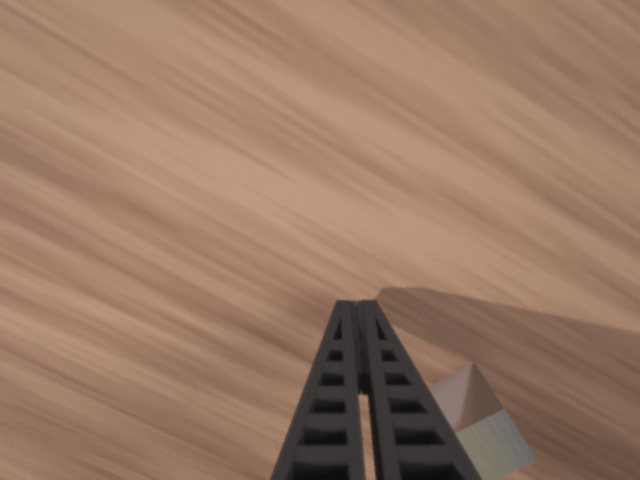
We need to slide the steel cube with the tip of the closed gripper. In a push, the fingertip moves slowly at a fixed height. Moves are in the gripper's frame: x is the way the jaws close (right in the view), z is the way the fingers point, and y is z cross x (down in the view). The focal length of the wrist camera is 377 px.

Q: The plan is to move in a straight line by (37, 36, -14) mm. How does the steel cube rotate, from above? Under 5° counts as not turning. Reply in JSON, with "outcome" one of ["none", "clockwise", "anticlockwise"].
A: {"outcome": "none"}

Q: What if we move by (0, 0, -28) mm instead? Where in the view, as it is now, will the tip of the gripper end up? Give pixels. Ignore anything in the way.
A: (362, 388)
